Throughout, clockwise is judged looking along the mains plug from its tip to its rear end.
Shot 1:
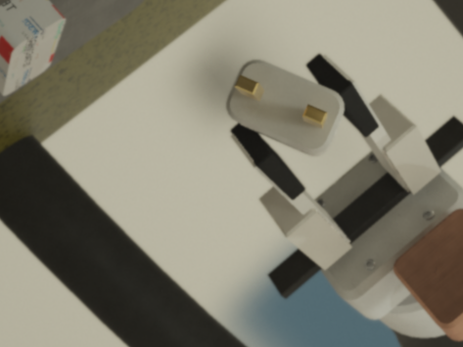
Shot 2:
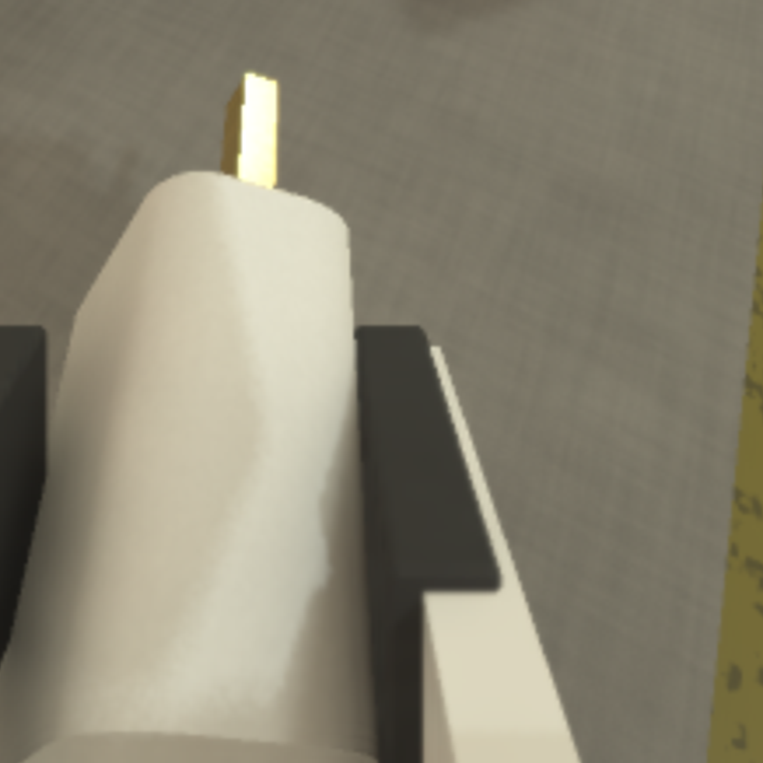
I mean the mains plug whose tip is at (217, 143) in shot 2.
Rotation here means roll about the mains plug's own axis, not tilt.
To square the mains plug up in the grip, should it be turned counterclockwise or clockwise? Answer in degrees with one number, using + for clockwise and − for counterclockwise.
25
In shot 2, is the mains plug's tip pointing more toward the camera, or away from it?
away
